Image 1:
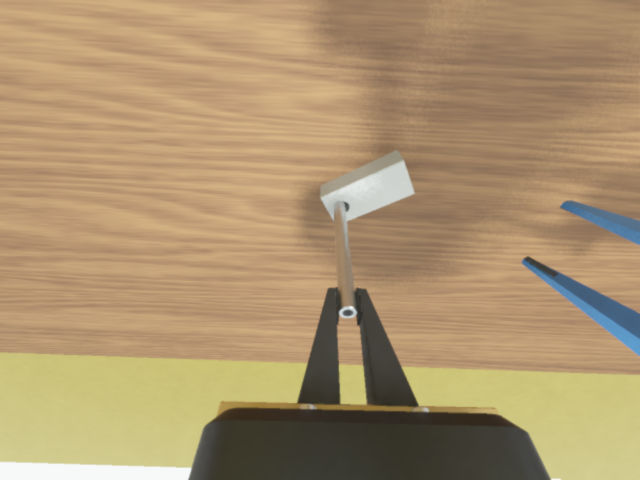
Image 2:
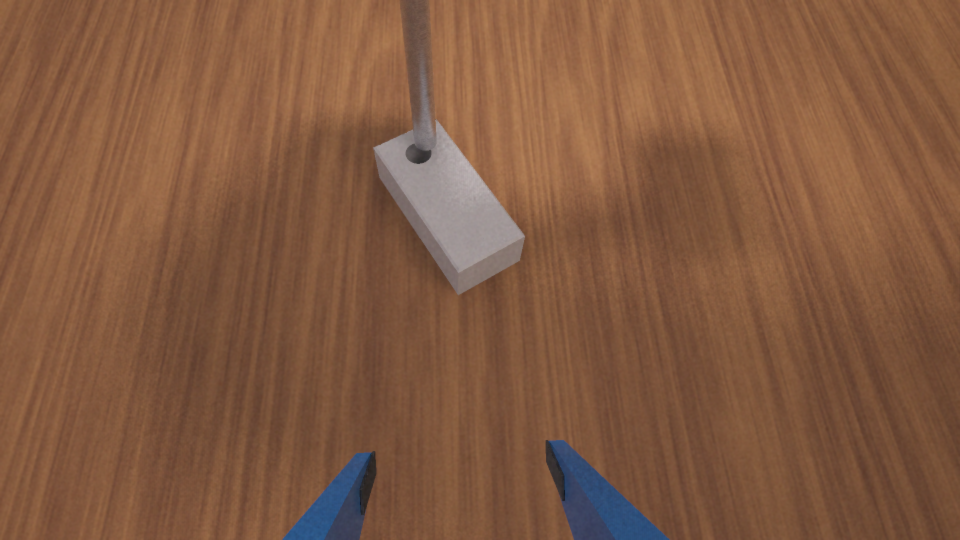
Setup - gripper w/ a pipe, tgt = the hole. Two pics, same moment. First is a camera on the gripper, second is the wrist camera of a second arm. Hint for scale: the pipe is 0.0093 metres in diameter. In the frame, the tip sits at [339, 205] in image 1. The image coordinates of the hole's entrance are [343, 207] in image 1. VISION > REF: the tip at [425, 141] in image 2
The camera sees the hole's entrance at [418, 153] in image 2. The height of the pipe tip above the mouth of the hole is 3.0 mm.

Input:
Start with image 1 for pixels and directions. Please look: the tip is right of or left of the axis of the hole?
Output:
Left

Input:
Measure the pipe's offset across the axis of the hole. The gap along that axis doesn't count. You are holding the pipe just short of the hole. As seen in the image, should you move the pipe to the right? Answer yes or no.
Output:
Yes

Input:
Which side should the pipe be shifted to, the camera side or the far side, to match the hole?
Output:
The far side, 3.6 mm.
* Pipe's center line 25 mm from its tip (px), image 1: [340, 223]
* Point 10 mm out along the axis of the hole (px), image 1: [343, 214]
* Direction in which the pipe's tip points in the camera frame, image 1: [0.02, -0.62, 0.79]
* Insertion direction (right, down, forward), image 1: [0.02, -0.62, 0.79]
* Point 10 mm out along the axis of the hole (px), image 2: [417, 137]
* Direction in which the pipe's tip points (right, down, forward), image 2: [-0.04, 0.44, 0.90]
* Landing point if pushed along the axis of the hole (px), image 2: [425, 146]
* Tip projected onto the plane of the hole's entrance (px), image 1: [339, 204]
